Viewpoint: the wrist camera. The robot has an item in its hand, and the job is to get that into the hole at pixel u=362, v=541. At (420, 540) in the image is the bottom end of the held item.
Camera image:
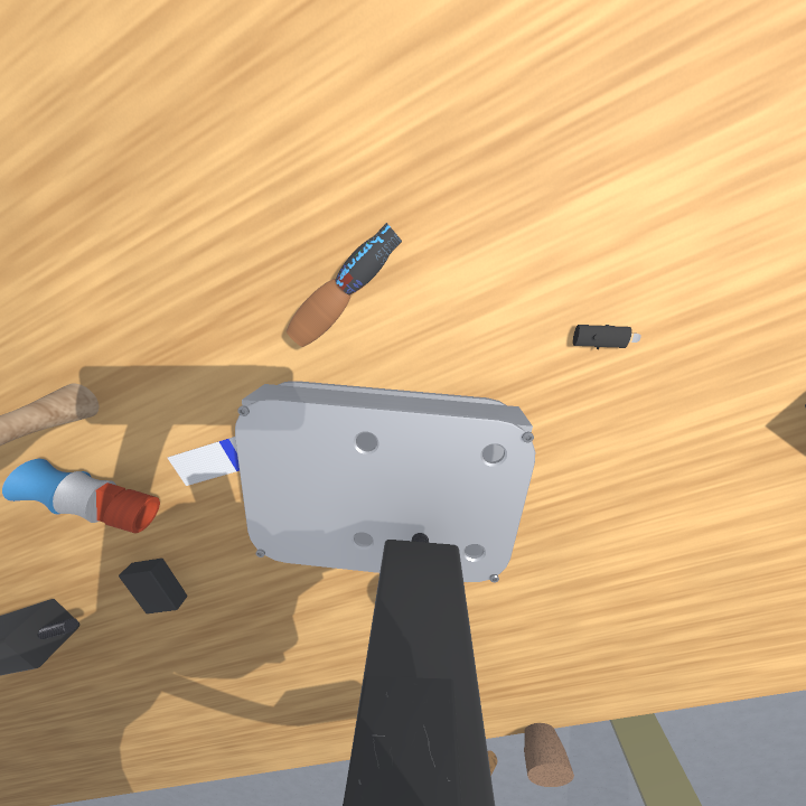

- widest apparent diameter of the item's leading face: 17 px
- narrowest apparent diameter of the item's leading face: 15 px
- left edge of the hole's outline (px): (353, 539)
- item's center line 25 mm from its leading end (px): (419, 579)

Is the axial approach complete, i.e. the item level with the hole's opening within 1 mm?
yes
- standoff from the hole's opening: 1 mm
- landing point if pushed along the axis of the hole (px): (420, 538)
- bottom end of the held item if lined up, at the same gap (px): (362, 542)

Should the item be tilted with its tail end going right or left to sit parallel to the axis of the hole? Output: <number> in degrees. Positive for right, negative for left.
+1

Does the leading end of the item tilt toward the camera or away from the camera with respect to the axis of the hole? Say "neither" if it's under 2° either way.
away

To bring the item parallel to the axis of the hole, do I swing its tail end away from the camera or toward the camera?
away

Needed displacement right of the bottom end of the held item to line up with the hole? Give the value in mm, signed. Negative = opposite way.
-26

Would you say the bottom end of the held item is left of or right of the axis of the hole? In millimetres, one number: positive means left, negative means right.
-26

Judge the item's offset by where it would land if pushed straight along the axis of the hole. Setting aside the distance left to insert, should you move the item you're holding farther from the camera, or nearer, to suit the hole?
Farther
